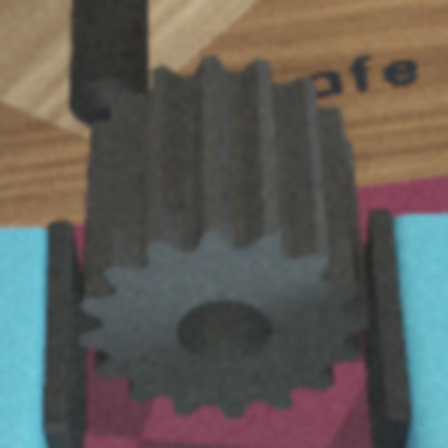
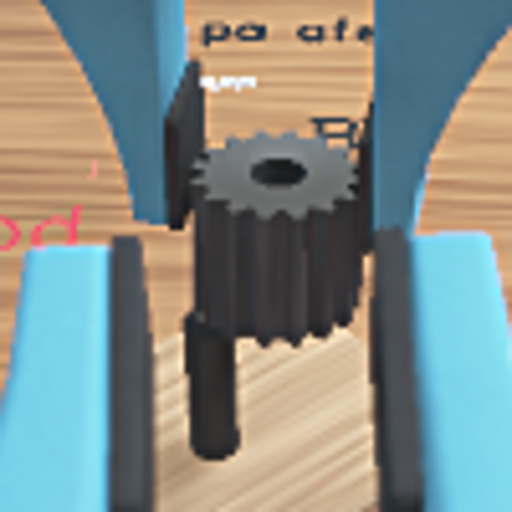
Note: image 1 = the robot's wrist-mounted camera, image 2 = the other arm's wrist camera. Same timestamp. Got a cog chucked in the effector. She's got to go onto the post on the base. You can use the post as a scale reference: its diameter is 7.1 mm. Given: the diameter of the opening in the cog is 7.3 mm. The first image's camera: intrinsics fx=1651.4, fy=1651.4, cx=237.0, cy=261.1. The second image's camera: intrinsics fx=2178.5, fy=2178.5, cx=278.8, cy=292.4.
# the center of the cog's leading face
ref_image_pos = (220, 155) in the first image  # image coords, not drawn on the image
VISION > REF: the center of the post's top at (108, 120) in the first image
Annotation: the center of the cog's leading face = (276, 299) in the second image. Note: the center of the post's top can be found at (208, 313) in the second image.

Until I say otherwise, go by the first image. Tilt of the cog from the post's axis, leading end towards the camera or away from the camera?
away
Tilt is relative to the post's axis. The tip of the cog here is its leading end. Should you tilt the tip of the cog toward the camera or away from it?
toward
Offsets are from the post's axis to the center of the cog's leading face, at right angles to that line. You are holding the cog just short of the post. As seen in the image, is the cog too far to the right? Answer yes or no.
Yes
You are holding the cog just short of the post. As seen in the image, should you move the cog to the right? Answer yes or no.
No
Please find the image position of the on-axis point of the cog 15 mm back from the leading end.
(223, 289)
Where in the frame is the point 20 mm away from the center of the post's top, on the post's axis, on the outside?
(106, 321)
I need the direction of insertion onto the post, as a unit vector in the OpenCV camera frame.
[-0.03, -0.84, 0.54]
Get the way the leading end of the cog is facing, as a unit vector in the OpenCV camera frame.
[-0.02, -0.74, 0.67]
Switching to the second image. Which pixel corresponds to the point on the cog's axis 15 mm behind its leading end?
(278, 201)
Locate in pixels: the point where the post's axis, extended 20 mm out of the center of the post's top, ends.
(202, 198)
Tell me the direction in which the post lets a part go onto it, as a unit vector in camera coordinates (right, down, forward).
[0.02, 0.73, 0.68]
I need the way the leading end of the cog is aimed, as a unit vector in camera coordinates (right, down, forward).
[-0.01, 0.83, 0.55]
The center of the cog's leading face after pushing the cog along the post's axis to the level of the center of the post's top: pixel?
(277, 322)
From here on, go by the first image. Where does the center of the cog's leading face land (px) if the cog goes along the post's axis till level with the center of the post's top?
(218, 116)
